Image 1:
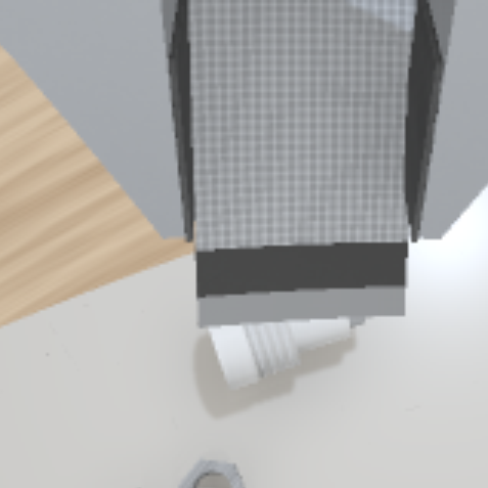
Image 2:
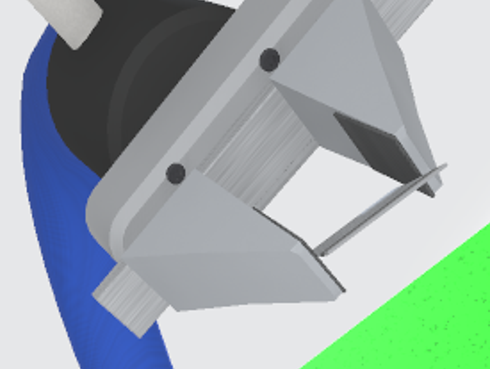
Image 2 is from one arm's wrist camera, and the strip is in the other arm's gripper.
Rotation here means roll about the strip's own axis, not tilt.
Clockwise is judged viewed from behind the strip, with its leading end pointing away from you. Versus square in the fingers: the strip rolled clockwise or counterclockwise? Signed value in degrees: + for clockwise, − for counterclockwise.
-12
